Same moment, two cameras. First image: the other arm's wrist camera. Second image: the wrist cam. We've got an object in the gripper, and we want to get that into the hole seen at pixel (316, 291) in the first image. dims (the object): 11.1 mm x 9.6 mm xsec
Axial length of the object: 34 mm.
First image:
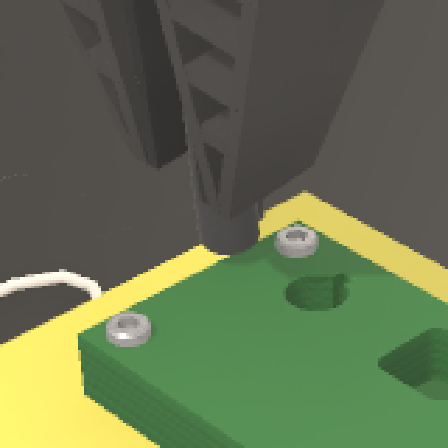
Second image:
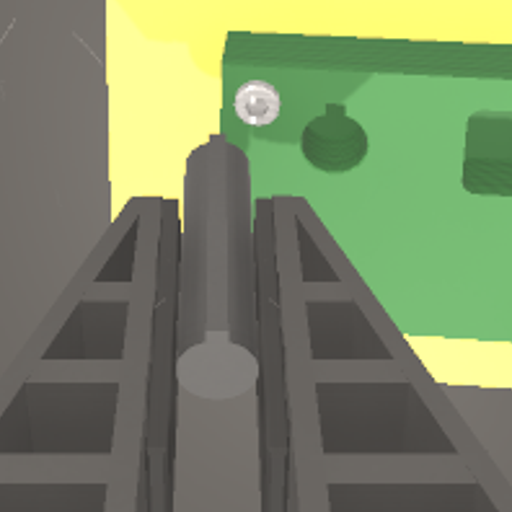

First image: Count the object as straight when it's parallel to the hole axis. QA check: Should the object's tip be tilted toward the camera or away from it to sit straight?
The tip should be tilted 9° toward the camera.

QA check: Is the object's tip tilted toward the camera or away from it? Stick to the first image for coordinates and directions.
The tip is tilted 9° away from the camera.

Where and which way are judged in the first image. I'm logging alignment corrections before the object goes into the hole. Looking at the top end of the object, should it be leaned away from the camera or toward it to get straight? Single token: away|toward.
away

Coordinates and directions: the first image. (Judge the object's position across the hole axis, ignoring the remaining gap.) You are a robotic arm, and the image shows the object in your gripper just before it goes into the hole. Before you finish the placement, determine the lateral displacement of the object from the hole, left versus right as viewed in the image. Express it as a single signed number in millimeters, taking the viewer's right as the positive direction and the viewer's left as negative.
-13.2 mm

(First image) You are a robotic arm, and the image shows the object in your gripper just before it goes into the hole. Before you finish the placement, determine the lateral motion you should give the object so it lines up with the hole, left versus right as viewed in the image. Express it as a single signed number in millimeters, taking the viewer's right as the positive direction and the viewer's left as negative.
+13.2 mm

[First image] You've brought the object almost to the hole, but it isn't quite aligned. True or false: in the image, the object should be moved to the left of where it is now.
False

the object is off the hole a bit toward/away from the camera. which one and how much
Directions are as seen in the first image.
away, 11.1 mm
